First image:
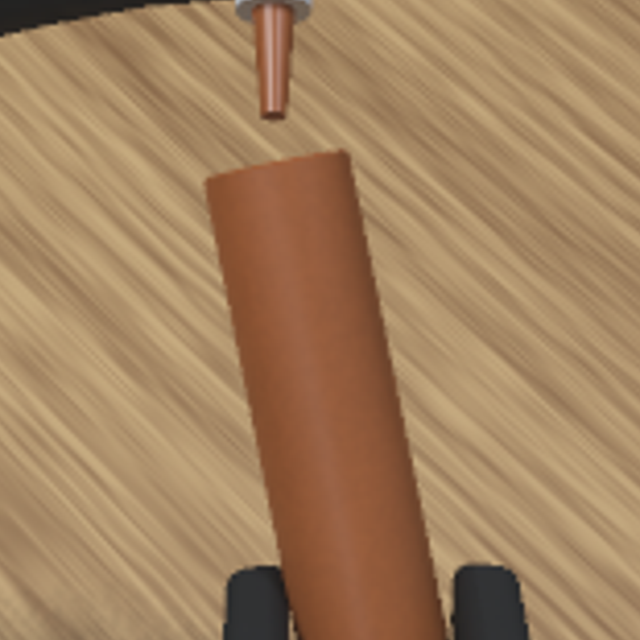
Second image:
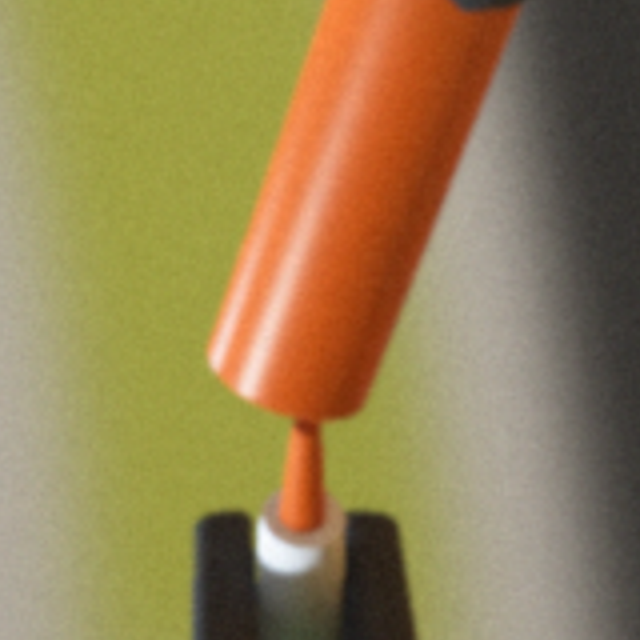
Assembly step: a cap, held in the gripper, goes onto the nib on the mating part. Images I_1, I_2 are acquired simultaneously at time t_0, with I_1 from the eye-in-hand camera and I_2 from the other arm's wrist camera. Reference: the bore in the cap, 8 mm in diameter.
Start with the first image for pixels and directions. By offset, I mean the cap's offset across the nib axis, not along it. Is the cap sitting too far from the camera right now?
No
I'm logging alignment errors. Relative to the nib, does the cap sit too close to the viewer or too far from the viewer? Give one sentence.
It sits too close to the viewer.
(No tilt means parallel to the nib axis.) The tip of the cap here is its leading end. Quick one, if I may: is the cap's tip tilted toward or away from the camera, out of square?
Toward
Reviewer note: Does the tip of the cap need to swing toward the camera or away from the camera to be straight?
The tip needs to swing 17.1° away from the camera.
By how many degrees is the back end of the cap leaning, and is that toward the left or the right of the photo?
11.4°, toward the right.
